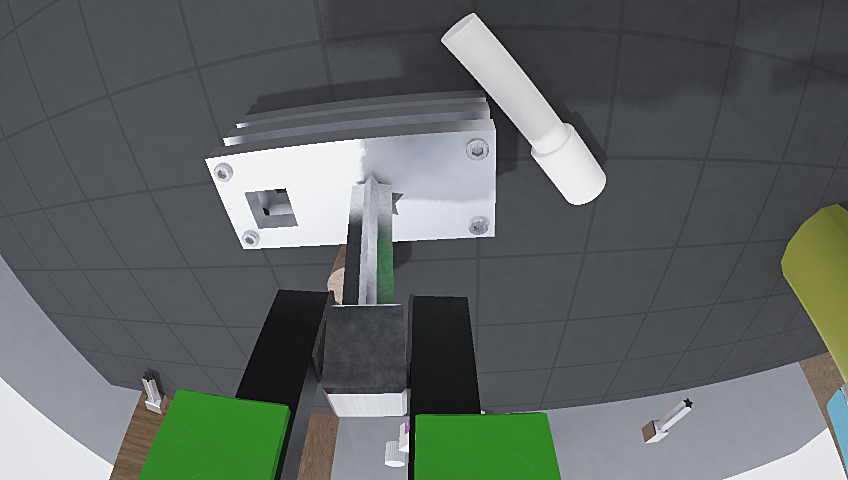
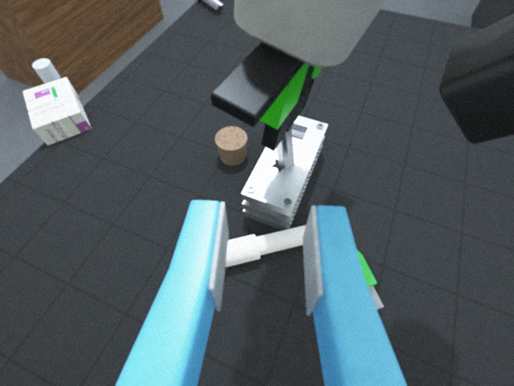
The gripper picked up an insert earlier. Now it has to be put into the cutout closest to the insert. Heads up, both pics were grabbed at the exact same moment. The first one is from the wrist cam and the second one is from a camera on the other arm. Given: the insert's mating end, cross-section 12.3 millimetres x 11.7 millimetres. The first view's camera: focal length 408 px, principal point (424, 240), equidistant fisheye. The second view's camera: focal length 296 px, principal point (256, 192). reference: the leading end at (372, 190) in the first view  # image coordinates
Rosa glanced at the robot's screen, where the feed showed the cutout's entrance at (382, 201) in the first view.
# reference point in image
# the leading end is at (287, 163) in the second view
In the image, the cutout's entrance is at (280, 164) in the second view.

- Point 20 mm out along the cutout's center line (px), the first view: (375, 242)
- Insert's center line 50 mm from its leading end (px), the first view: (367, 334)
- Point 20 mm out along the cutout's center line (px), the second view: (281, 147)
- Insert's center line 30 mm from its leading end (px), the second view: (284, 137)
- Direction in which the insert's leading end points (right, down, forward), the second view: [0.16, 0.51, 0.85]
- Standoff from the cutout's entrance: 0.0011 m
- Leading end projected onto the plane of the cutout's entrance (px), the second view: (287, 164)
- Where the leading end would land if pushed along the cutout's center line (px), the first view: (372, 188)
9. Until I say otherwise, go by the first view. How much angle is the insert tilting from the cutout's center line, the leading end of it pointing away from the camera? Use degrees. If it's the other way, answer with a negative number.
-6
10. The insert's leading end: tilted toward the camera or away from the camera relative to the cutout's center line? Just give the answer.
Toward
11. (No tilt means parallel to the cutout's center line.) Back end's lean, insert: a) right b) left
a
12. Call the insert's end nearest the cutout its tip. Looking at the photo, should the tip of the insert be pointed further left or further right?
It should be pointed further right.
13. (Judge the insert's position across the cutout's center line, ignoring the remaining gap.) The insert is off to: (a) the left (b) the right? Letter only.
a
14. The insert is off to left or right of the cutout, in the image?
Left
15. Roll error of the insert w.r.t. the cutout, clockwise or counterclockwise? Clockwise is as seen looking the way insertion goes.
Clockwise
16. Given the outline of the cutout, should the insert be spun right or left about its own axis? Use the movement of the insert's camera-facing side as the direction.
Left
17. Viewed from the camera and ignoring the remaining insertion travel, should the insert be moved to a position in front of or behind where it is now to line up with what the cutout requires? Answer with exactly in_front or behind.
behind
